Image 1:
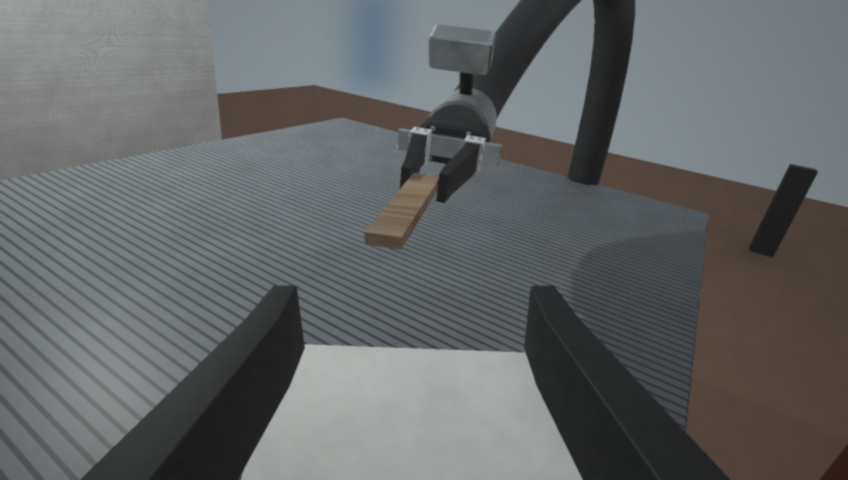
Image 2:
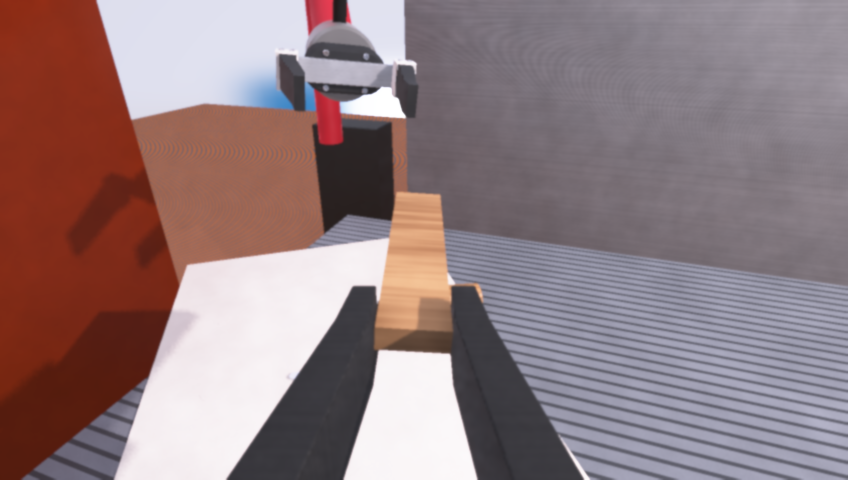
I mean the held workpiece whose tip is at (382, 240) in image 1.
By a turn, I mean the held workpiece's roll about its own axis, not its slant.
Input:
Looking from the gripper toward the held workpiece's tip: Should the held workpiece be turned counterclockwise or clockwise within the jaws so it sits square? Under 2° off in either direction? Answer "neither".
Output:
counterclockwise
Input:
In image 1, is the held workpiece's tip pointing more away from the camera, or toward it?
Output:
toward
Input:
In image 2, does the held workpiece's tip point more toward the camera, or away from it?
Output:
away
